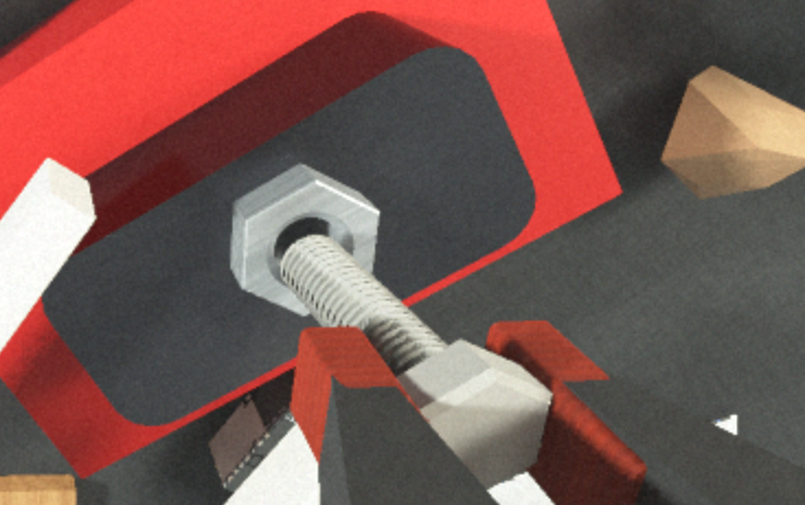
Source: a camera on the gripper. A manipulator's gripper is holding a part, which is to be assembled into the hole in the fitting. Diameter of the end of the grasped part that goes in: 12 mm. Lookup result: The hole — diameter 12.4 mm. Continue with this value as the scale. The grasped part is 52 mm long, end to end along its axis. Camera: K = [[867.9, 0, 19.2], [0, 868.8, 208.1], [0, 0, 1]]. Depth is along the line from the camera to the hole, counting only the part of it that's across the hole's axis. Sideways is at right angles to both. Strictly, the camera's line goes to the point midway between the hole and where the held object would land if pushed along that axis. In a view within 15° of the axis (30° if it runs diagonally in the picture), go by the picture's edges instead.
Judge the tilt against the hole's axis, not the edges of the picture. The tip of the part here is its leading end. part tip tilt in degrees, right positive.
-5

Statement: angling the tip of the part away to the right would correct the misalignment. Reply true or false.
true

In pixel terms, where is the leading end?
[310, 262]

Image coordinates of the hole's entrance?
[310, 251]

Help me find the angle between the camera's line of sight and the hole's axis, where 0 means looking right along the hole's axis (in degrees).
33

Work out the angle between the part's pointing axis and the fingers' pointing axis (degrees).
6

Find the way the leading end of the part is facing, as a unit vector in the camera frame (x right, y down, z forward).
[-0.13, -0.39, 0.91]

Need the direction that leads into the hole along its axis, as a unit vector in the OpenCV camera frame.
[-0.03, -0.40, 0.92]

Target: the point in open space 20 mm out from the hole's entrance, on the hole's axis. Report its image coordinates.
[350, 305]

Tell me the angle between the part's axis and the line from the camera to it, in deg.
37

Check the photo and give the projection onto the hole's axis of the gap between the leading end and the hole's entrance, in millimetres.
3.6

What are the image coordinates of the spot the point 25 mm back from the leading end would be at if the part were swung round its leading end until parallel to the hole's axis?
[363, 335]

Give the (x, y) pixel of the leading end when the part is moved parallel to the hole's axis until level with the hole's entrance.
[303, 253]
